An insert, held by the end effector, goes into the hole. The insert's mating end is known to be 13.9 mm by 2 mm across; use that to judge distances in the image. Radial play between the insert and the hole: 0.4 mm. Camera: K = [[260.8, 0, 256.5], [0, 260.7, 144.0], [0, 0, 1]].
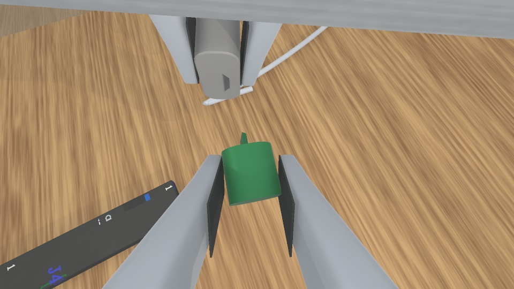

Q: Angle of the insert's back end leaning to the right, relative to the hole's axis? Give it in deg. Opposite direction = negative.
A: +10

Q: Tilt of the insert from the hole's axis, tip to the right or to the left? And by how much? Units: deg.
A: Left, 10 deg

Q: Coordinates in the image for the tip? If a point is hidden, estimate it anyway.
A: [243, 136]

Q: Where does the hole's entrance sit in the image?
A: [226, 83]

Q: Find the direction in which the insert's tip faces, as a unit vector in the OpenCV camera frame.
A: [-0.20, -0.95, 0.26]

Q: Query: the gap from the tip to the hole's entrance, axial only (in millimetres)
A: 25 mm

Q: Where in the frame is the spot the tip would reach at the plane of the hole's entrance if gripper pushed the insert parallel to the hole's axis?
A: [242, 83]

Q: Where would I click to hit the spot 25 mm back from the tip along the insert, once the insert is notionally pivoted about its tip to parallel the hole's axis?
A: [243, 196]
